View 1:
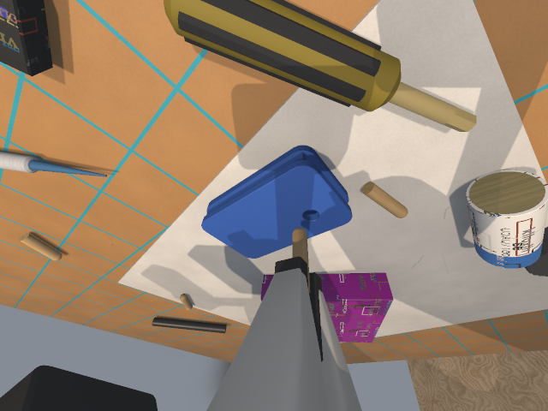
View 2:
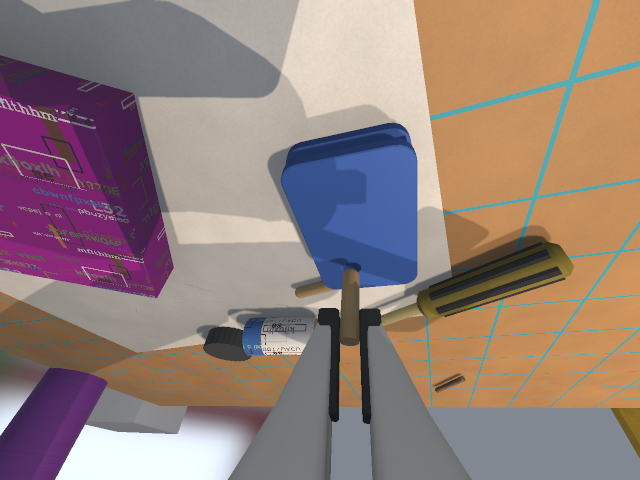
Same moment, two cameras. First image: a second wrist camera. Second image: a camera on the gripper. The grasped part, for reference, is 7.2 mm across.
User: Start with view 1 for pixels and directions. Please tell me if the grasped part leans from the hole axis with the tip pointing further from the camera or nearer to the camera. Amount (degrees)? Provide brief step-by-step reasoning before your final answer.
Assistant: If it were straight, the grasped part would be seen about 52° from end-on
It's seen about 54° from end-on
Its back end leans 54 - 52 = 2° further from the camera, so its tip points nearer to the camera
Answer: Nearer, 2 degrees

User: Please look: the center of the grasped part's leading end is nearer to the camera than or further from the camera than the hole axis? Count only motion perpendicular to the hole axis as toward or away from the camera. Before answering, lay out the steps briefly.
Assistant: View 1: tip at (299, 228), hole at (310, 215)
View 2: tip at (351, 270), hole at (351, 268)
Let g be the gap along the axis, d the offset away from view 1's camera, and s the offset to the right in view 1
s ≈ -5.9 mm
In view 1 it looks 6.3 mm out along the axis: 0.76 g + 0.65 d + 0.02 s = 6.3
In view 2 it looks 0.8 mm out along the axis: 0.79 g - 0.24 d + 0.56 s = 0.8
Solving: g = 6.0 mm, d = 2.8 mm
Answer: Further

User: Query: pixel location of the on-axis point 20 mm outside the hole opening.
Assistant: (312, 249)

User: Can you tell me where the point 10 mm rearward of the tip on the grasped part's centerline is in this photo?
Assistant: (300, 246)

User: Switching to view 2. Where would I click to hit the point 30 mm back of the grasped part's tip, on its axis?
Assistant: (349, 337)

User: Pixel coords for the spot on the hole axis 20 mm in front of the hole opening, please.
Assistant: (352, 306)

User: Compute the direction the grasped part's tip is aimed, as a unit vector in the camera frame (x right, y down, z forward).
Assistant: [0.10, -0.73, 0.68]

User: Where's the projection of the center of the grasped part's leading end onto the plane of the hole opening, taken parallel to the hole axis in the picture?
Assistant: (350, 259)

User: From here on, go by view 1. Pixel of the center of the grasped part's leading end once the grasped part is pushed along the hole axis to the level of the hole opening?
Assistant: (299, 219)
